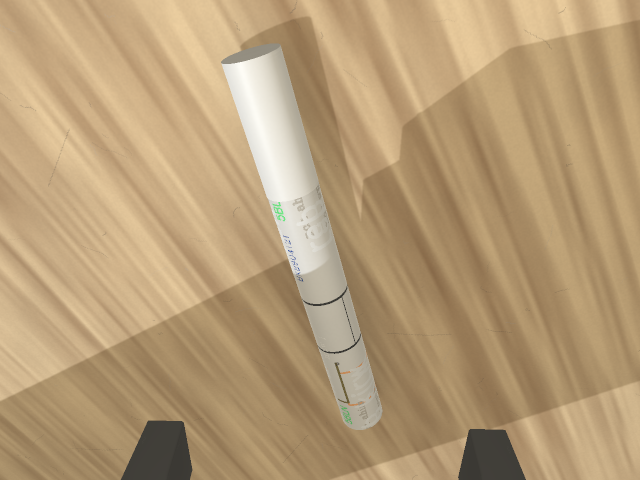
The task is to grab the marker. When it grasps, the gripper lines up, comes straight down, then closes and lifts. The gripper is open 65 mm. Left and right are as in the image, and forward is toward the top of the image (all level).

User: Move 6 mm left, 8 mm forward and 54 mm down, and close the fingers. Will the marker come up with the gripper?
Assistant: No

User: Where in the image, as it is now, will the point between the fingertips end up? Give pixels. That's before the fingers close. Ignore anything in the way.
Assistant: (309, 286)

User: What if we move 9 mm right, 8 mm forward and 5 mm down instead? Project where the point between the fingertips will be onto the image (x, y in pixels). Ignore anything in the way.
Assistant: (365, 412)

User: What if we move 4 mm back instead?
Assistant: (325, 462)

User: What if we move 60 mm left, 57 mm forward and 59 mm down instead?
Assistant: (111, 130)
